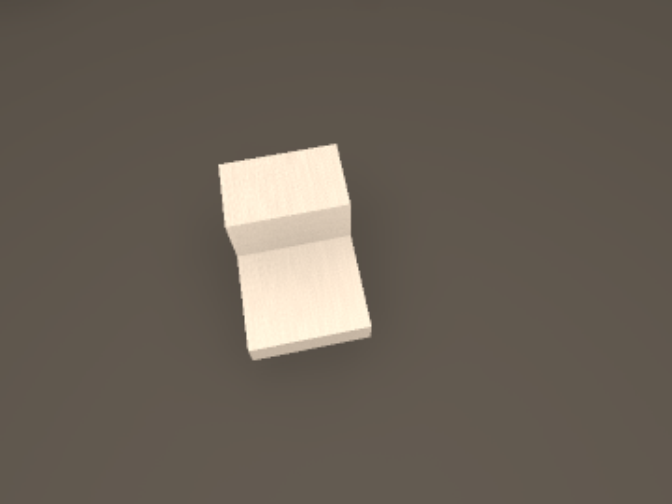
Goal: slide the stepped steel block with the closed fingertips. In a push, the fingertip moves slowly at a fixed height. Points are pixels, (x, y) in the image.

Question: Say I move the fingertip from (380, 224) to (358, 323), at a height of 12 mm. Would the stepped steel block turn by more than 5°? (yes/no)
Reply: yes
